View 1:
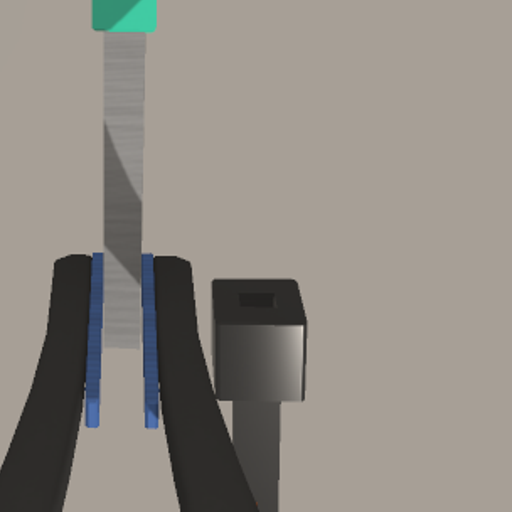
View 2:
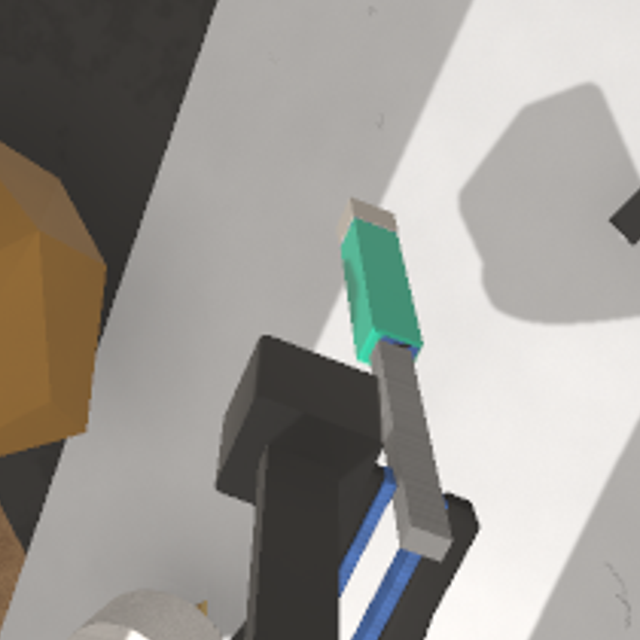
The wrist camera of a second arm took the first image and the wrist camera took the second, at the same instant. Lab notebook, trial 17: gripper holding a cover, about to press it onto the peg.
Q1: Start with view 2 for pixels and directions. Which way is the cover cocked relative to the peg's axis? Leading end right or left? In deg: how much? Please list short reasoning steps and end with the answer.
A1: Leading end at (301, 399)
50 mm back along its center line: (292, 628)
If it were straight, that would be at (316, 628)
The difference has a component of 23.7 px left
At about 9.6 px/mm, that's 23.7 / 9.6 = 2.5 mm
Its rear end leans asin(2.5 / 50) = 3° that way, so its leading end points right
Answer: Right, 3°
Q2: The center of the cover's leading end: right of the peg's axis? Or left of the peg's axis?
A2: Left
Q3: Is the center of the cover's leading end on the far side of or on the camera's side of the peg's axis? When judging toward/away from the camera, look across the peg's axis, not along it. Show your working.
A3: View 2: leading end at (301, 399), peg at (426, 544)
View 1: leading end at (257, 300), peg at (121, 341)
Let g be the gap along the axis, d the offset away from view 2's camera, and s the offset to the right in view 2
s ≈ -14.3 mm
In view 2 it looks -21.5 mm out along the axis: 0.56 g + 0.83 d + 0.05 s = -21.5
In view 1 it looks -7.9 mm out along the axis: 0.78 g + 0.53 d - 0.34 s = -7.9
Solving: g = 1.2 mm, d = -25.9 mm
Answer: Camera's side
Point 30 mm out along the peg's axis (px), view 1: (120, 472)
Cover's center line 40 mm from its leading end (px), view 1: (255, 465)
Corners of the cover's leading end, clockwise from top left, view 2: (261, 331), (382, 376), (339, 464), (221, 421)
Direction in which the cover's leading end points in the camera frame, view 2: [0.04, -0.39, 0.92]
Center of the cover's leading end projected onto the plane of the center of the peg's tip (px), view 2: (300, 393)
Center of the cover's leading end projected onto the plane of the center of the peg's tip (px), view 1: (257, 292)
